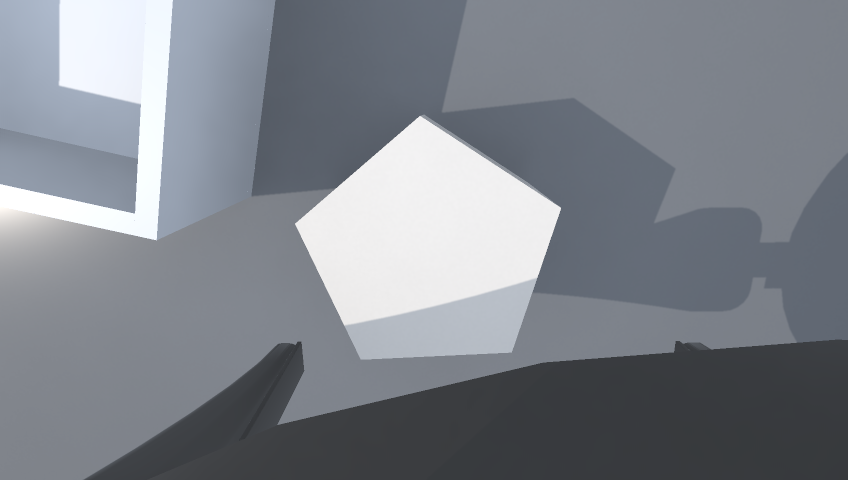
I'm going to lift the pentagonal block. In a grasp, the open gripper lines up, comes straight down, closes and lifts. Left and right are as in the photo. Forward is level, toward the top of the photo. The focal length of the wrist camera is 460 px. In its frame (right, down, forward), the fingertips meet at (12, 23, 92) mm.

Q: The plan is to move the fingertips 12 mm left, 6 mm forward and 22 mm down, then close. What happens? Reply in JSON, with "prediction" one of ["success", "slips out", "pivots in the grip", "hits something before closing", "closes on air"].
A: {"prediction": "success"}

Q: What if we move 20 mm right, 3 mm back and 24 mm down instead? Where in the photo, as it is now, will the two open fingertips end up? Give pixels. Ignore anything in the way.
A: (408, 320) and (704, 319)

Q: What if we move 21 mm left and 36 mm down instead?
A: (263, 289) and (530, 288)
